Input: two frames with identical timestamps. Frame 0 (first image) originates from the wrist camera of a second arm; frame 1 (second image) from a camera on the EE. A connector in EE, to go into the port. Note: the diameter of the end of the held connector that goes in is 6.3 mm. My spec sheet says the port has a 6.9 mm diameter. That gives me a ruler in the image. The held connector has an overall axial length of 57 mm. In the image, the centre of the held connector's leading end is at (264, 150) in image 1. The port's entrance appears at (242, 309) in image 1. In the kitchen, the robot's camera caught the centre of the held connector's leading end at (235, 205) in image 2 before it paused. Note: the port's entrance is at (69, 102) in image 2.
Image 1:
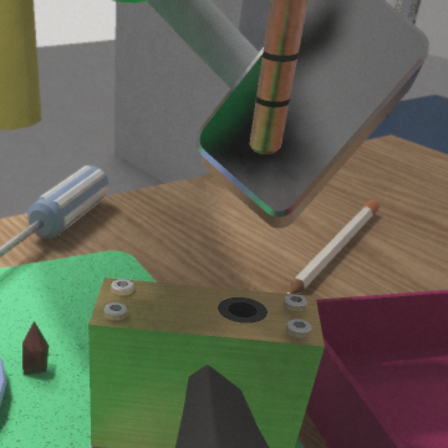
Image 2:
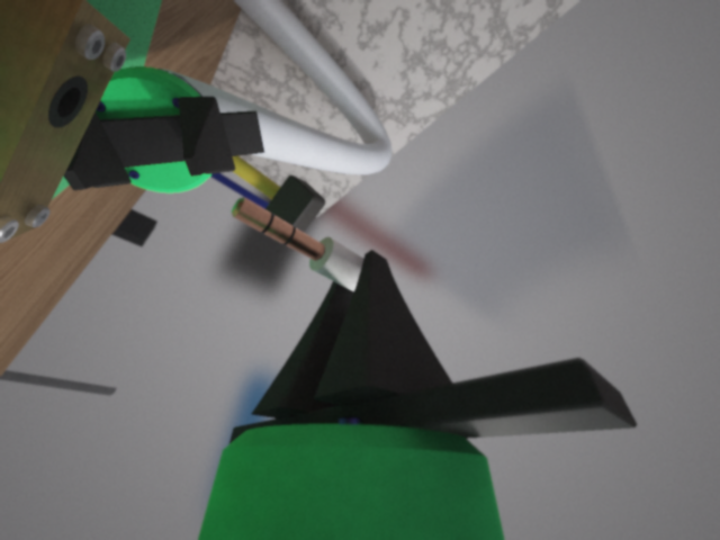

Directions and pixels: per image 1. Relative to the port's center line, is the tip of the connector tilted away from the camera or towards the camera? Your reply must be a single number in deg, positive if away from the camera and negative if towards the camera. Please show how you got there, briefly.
Tip at (264, 150)
20 mm back along its center line: (283, 34)
If it were straight, that would be at (284, 32)
The difference has a component of 1.5 px towards the camera
At about 1.03 px/mm, that's 1.5 / 1.03 = 1.5 mm
Its back end leans asin(1.5 / 20) = 4° that way, so its tip points away from the camera
Final answer: 4
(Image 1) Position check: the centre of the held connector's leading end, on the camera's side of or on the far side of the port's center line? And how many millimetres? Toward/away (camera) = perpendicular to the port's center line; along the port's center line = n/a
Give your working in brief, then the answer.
Image 1: tip at (264, 150), port at (242, 309)
Image 2: tip at (235, 205), port at (69, 102)
Let g be the gap along the axis, d the offset away from image 1's camera, and s the offset to the right in image 1
s ≈ -1.2 mm
In image 1 it looks 31.8 mm out along the axis: 0.87 g + 0.5 d = 31.8
In image 2 it looks 33.5 mm out along the axis: 0.95 g - 0.32 d - 0.03 s = 33.5
Solving: g = 35.7 mm, d = 1.5 mm
Final answer: far side, 1.5 mm
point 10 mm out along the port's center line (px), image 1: (249, 271)
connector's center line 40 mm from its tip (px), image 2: (342, 265)
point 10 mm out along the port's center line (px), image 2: (126, 136)
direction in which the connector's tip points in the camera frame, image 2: [-0.69, -0.40, -0.59]
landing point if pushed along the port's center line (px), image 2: (62, 106)
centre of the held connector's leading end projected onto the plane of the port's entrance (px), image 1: (237, 306)
